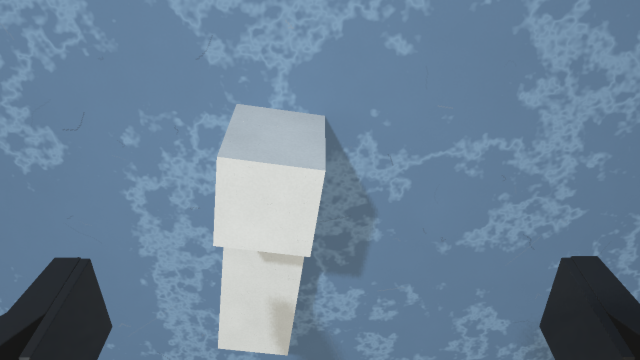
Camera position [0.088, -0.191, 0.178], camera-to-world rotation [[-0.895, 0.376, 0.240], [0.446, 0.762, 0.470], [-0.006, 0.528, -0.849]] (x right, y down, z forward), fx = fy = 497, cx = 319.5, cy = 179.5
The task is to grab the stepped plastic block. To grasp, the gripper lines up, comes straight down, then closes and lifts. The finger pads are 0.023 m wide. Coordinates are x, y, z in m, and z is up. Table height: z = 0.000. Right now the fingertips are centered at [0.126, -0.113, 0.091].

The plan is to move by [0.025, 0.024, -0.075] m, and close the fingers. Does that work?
Yes.
